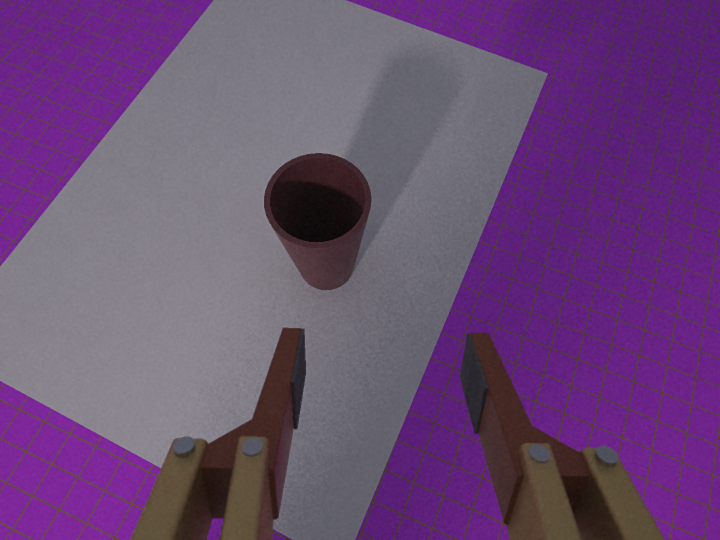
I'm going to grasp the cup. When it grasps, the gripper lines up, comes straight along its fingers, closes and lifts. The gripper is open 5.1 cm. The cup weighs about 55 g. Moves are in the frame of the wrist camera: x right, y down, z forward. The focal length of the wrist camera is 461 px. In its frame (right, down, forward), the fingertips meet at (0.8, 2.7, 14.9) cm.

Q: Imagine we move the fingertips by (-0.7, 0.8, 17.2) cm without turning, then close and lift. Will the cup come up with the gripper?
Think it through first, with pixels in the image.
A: Open fingertips: (324, 319) and (398, 321)
Their height above the table: 2.4 cm
Way in: clear.
Between the pads: nothing. They close 3.0 cm short of it.
Answer: No

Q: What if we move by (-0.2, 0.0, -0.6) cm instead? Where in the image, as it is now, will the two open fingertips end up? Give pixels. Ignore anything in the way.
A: (298, 354) and (462, 358)

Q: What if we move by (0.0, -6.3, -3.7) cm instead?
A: (287, 117) and (497, 123)

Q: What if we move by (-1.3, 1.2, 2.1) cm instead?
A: (277, 374) and (415, 377)

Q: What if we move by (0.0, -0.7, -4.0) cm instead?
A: (285, 349) and (500, 354)
